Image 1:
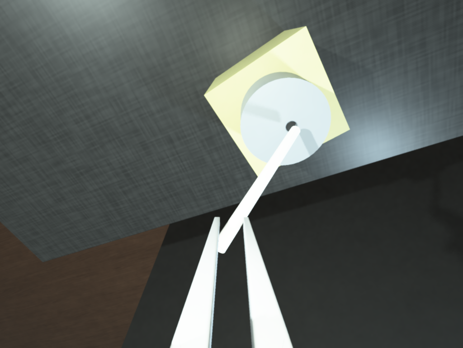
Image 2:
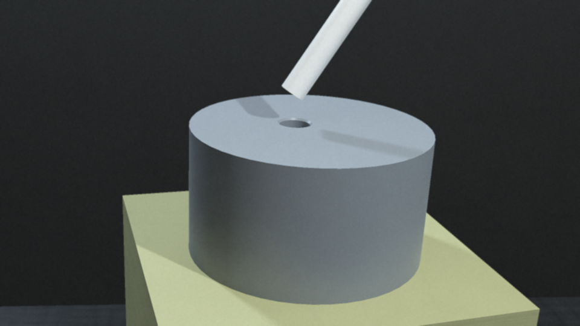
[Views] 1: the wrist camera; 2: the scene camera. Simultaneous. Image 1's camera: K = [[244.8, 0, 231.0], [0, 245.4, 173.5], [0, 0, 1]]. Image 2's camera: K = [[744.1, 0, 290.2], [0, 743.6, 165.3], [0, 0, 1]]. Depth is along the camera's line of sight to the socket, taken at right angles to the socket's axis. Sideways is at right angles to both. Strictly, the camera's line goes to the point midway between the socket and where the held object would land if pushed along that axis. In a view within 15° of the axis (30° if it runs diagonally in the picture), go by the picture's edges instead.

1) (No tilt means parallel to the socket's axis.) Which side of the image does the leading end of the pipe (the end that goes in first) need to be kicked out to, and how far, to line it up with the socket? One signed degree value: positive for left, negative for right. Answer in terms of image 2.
-32°

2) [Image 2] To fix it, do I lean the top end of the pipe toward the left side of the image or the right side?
Left side

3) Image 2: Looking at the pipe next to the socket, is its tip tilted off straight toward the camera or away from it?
Its tip is tilted off toward the camera.

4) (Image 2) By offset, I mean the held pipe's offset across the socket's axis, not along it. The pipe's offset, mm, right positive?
-1.4 mm
